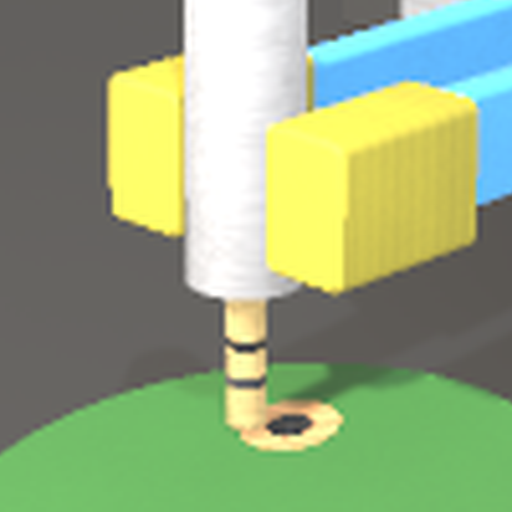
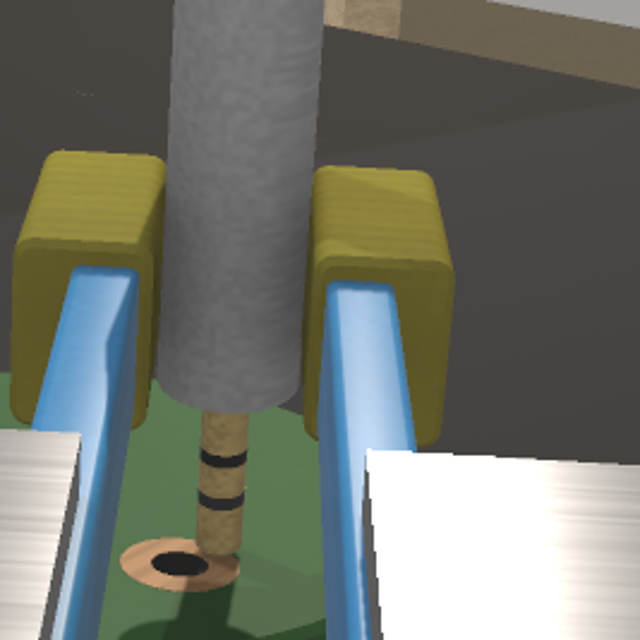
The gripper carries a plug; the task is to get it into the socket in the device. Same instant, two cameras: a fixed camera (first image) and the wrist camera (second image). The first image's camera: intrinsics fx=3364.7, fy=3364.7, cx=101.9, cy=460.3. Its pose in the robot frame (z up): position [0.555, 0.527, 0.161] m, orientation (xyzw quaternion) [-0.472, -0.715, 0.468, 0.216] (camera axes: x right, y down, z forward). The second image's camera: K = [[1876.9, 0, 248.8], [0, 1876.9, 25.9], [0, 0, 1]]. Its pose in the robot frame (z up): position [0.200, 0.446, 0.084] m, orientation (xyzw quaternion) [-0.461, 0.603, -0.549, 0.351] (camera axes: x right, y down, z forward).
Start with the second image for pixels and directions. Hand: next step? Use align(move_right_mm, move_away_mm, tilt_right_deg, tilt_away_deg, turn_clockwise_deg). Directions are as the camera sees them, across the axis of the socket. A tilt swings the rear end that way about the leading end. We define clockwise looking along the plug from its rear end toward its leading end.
align(-2.7, -2.7, 1, 8, 0)
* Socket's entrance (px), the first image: (290, 425)
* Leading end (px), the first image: (246, 426)
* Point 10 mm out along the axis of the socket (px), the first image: (277, 324)
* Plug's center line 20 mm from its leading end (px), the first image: (246, 212)
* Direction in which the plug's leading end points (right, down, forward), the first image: [0.02, 0.91, 0.41]
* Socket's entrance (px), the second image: (180, 564)
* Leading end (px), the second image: (217, 548)
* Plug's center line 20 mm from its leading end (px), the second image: (232, 304)
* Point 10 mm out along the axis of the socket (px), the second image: (190, 435)
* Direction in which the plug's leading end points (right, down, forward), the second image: [-0.06, 0.96, 0.28]
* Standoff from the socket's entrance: 0 mm
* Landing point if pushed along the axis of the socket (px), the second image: (217, 552)
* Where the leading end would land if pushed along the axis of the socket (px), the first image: (247, 429)
